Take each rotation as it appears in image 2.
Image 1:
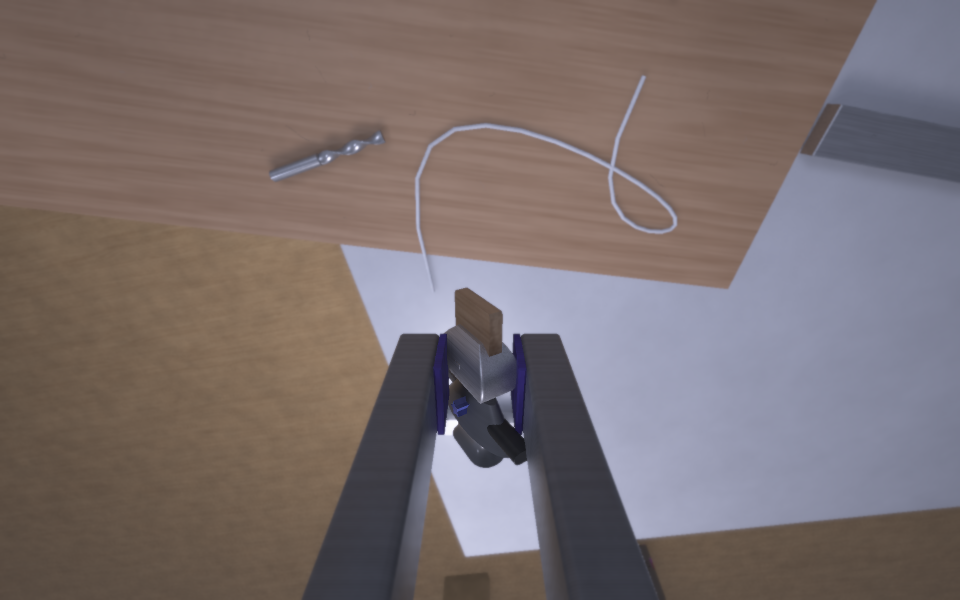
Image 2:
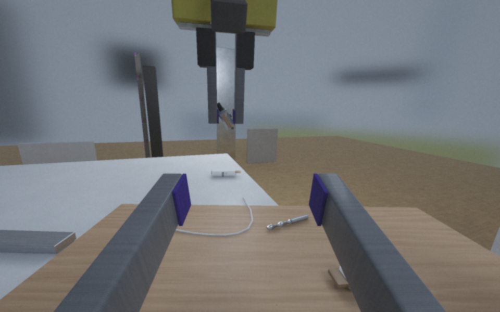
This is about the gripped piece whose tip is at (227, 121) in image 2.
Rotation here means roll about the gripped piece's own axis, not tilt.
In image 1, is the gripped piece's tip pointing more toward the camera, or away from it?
toward

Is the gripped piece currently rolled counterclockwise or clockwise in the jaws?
counterclockwise

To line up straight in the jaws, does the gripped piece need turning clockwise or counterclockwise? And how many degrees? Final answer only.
clockwise, 31 degrees
